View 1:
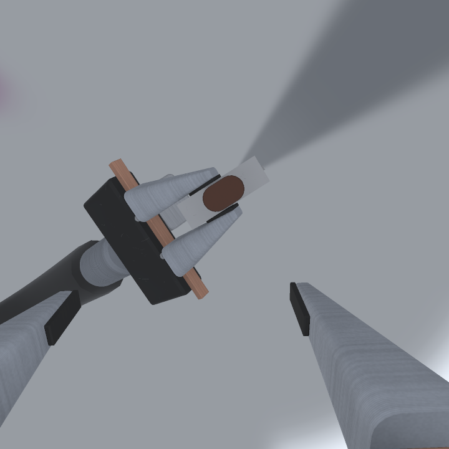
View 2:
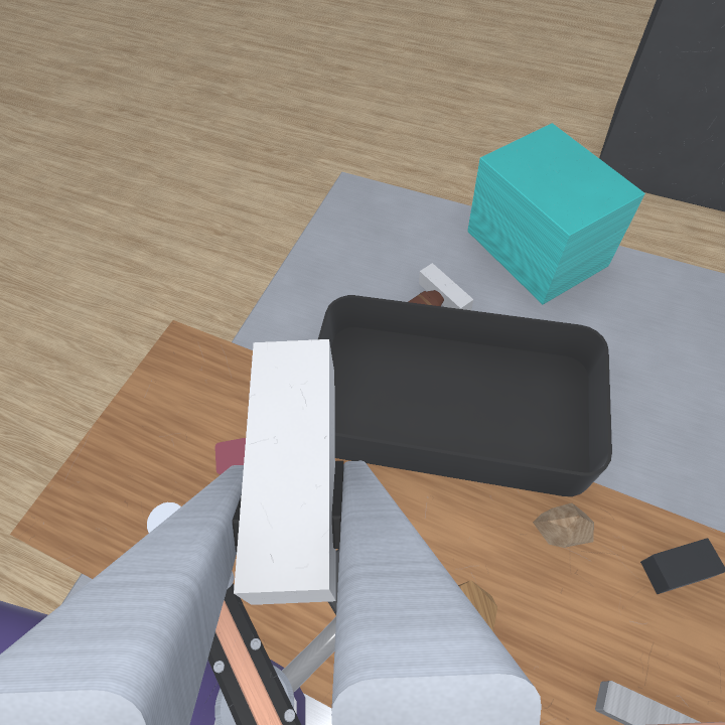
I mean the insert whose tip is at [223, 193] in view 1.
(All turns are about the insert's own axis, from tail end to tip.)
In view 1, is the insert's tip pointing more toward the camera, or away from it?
Toward
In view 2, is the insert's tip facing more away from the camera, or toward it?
Away
